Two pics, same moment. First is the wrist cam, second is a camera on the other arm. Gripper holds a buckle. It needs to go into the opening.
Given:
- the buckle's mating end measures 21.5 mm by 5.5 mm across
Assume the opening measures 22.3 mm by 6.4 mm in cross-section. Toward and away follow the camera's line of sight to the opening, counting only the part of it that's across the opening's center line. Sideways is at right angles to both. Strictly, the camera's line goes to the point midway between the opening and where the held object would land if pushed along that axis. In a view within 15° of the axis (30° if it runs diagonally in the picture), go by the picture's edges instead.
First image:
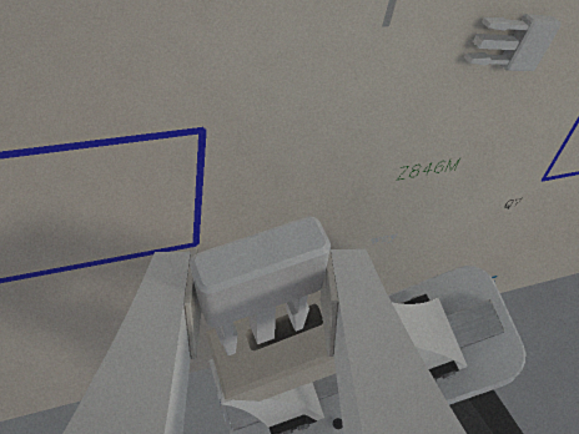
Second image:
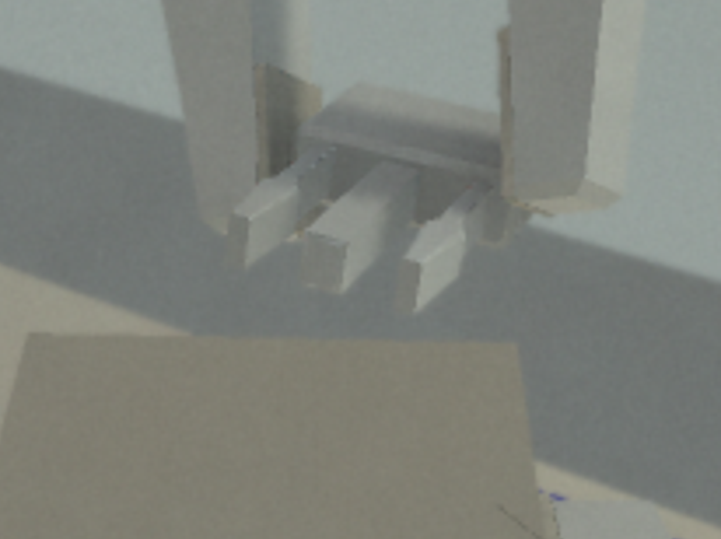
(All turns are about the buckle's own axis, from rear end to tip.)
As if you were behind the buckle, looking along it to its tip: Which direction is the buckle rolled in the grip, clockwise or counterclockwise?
Counterclockwise
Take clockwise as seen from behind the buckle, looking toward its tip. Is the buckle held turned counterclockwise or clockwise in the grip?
Counterclockwise
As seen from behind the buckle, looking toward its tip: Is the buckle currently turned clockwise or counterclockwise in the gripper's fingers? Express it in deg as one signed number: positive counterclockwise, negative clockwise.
20
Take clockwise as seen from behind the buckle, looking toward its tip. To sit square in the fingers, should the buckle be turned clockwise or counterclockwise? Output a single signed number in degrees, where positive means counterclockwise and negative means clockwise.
-20
